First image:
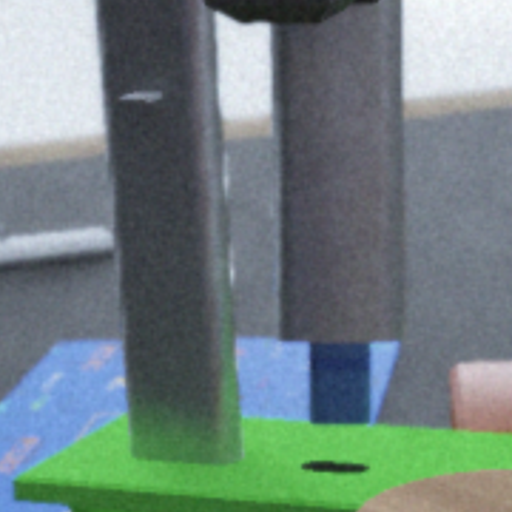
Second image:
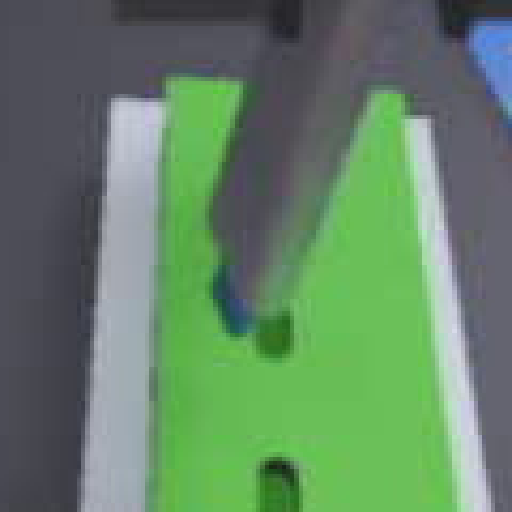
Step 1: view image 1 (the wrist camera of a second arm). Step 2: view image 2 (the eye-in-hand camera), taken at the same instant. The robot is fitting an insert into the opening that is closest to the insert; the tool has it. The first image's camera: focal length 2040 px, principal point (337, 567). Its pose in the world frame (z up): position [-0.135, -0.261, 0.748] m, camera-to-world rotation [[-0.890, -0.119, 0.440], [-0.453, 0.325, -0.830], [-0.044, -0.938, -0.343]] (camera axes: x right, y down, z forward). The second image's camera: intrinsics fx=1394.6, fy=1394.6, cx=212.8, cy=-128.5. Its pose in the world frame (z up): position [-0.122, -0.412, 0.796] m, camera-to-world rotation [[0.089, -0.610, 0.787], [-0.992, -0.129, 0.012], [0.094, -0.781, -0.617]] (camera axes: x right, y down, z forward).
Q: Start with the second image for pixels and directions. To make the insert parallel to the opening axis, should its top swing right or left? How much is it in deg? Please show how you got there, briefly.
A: Lower end at (229, 310)
30 mm back along its center line: (314, 57)
If it were straight, that would be at (273, 53)
The difference has a component of 41.3 px right
At about 14.59 px/mm, that's 41.3 / 14.59 = 2.8 mm
Its top leans asin(2.8 / 30) = 5° that way, so its lower end points left
Answer: Left, 5 degrees
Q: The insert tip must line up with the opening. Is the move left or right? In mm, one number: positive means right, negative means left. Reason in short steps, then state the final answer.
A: Lower end at (229, 310), opening at (272, 325)
Gap along the axis ≈ 5.7 mm
Pushed straight in, it lands at (222, 350)
Its miss has a component of 44.8 px left
Scale that way ≈ 11.78 px/mm
Offset = 44.8 / 11.78 = 3.8 mm
Answer: 3.8
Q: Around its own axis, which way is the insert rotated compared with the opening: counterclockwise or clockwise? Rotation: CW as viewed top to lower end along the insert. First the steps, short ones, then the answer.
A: Across its lower end, its midline runs from (216, 313) to (241, 307)
Matched to the opening, that would run from (215, 309) to (242, 312)
So it's rolled about 20° counterclockwise
Answer: Counterclockwise
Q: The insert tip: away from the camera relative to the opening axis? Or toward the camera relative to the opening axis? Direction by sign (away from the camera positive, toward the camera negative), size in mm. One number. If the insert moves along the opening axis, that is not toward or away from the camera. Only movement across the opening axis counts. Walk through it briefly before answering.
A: The second image: lower end at (229, 310), opening at (272, 325)
The first image: lower end at (340, 422), opening at (334, 467)
Let g be the gap along the axis, d the offset away from the second image's camera, and s the offset to the right in the second image
s ≈ -3.8 mm
In the second image it looks 0.4 mm out along the axis: 0.57 g + 0.82 d + 0.02 s = 0.4
In the first image it looks 3.9 mm out along the axis: 0.95 g + 0.16 d + 0.25 s = 3.9
Solving: g = 5.7 mm, d = -3.4 mm
Answer: -3.4
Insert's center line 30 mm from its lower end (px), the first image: (337, 76)
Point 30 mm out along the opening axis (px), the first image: (319, 139)
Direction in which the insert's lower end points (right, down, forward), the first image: [0.01, 0.97, 0.26]
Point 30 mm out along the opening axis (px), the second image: (322, 86)
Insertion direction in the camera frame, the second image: [-0.09, 0.78, 0.62]
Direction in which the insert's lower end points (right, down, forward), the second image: [-0.19, 0.77, 0.61]
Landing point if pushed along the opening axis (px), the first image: (343, 483)
